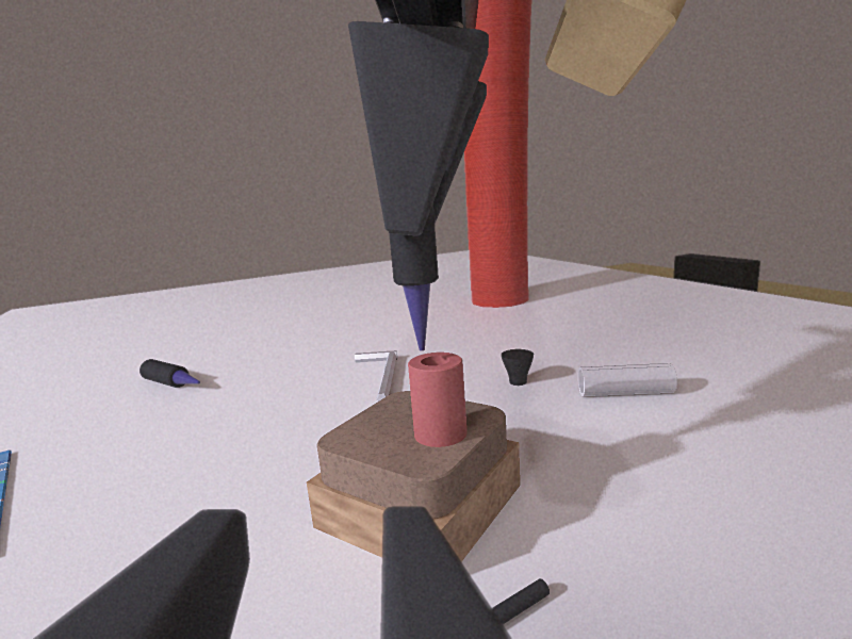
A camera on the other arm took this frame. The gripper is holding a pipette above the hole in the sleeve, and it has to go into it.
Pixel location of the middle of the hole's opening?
[435, 360]
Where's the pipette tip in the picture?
[422, 350]
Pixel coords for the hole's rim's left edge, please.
[420, 361]
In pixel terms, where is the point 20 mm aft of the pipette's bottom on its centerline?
[417, 297]
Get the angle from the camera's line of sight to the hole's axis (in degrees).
70.5
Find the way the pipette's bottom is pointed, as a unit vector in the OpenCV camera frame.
[0.08, 0.97, 0.23]
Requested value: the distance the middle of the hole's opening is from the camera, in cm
18.6 cm
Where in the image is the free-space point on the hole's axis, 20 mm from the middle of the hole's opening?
[431, 308]
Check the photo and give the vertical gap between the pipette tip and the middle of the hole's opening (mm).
4.4
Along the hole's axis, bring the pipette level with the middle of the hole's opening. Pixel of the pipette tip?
[422, 361]
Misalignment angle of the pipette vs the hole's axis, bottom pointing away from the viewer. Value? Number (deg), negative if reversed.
-1.3
